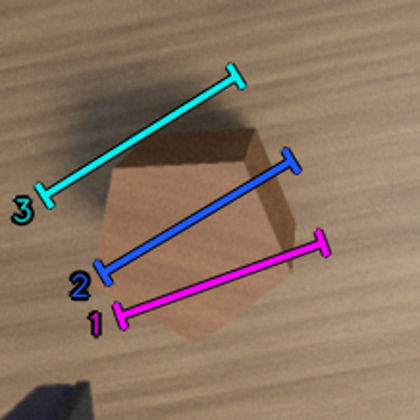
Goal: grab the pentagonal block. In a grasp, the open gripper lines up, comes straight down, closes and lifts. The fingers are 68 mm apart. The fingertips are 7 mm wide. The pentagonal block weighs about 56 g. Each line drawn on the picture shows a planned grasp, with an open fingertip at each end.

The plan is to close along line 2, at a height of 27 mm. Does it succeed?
Yes
